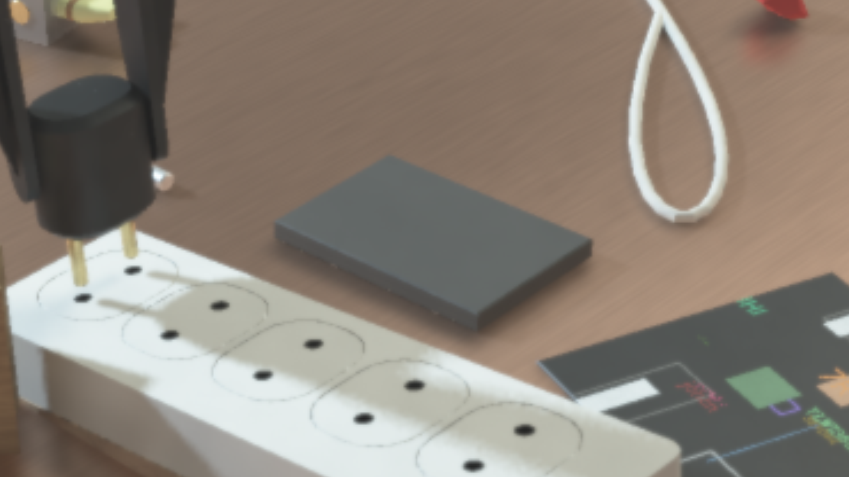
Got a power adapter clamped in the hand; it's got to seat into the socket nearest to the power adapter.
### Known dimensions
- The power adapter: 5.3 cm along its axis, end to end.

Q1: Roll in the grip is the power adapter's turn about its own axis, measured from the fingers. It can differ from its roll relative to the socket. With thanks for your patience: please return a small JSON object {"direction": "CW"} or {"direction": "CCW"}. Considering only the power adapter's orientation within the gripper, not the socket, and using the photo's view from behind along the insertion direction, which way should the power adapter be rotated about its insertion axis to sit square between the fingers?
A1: {"direction": "CW"}
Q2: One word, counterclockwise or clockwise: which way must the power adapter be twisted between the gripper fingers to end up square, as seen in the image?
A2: clockwise
